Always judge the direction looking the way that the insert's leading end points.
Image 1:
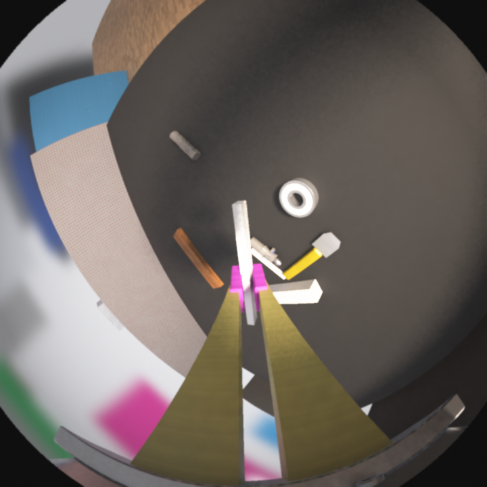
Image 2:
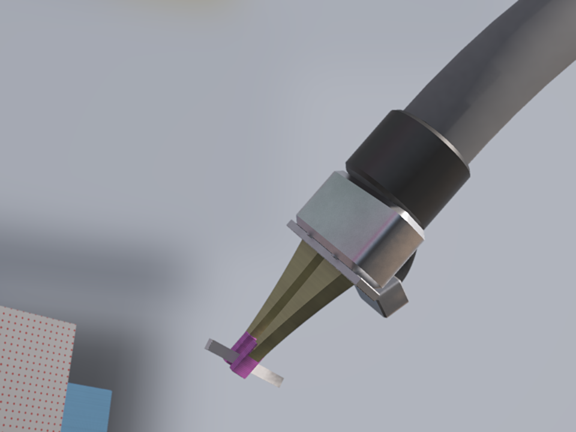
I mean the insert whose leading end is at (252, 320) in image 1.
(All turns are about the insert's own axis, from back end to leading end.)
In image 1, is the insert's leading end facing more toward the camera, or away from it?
Away
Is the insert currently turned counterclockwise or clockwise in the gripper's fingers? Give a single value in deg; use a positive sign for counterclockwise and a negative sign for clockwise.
-17.9
